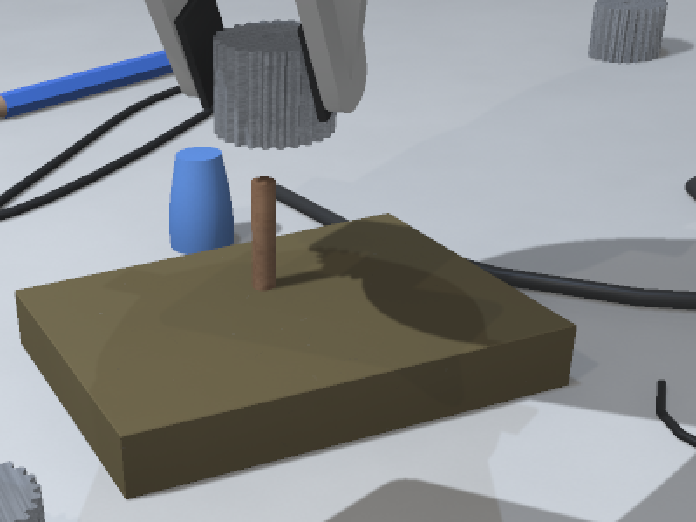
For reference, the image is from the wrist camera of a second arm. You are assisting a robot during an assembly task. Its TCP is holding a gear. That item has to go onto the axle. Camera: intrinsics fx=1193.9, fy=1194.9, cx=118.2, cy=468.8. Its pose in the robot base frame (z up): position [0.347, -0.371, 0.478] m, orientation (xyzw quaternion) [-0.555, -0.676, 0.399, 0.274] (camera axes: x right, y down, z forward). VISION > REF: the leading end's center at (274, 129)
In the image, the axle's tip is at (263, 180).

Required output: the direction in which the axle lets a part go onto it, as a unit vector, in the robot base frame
[0.00, 0.00, -1.00]
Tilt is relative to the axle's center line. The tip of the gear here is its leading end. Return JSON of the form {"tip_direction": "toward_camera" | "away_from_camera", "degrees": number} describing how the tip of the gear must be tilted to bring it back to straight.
{"tip_direction": "toward_camera", "degrees": 2}
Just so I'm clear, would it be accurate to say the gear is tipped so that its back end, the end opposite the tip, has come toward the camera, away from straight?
Yes
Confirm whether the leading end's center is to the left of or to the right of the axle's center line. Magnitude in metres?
0.0027 m right
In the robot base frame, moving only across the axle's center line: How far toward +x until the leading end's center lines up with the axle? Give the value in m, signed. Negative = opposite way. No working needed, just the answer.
0.0051
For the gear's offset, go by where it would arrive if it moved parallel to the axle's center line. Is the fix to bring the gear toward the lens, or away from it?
Toward the lens, 4.8 mm.
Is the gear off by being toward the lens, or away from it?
Away from the lens, 4.8 mm.
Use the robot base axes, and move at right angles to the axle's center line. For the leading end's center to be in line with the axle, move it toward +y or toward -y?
-y
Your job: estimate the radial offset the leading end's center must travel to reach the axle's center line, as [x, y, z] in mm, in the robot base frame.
[5.1, -2.1, 0.0]
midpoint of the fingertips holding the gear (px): (276, 95)
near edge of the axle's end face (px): (262, 184)
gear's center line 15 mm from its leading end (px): (275, 63)
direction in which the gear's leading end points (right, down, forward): [0.06, 0.83, 0.56]
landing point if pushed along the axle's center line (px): (274, 173)
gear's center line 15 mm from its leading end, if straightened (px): (274, 63)
